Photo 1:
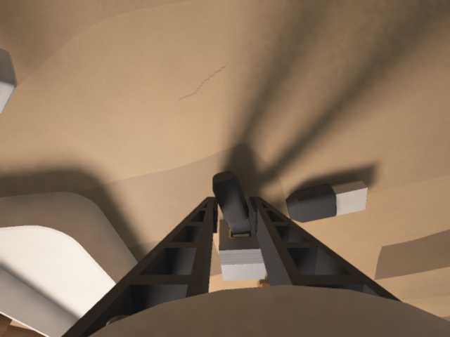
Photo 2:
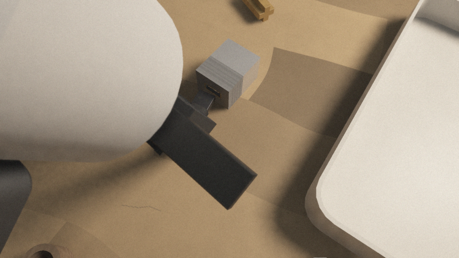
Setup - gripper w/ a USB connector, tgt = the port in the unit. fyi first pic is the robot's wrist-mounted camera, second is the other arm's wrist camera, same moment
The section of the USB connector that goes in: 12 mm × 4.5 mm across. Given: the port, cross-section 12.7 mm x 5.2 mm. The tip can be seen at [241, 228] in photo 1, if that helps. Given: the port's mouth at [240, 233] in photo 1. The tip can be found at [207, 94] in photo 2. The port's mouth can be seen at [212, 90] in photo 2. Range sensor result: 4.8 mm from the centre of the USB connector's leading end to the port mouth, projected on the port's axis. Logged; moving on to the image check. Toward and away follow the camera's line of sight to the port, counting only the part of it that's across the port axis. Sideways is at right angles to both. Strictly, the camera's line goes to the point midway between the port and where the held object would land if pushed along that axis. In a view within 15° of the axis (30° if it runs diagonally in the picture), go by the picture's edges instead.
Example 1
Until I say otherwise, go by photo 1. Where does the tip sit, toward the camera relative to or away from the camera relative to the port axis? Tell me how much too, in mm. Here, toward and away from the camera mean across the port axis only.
Toward, 0.4 mm

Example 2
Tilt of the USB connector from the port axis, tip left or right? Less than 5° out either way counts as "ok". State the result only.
Right

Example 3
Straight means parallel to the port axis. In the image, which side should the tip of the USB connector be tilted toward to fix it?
Left

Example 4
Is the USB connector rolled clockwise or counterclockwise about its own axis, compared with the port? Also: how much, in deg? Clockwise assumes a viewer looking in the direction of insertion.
0°
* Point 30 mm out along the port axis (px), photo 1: [239, 198]
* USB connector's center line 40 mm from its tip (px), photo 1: [223, 178]
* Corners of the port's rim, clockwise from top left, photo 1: [230, 230], [250, 229], [251, 236], [230, 237]
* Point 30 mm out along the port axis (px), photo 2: [183, 121]
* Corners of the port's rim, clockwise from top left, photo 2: [205, 83], [220, 93], [220, 97], [205, 88]
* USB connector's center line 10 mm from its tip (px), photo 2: [200, 106]
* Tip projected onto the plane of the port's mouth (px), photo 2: [212, 89]
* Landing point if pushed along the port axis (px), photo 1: [242, 233]

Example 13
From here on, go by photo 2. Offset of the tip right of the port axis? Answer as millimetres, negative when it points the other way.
-0.8
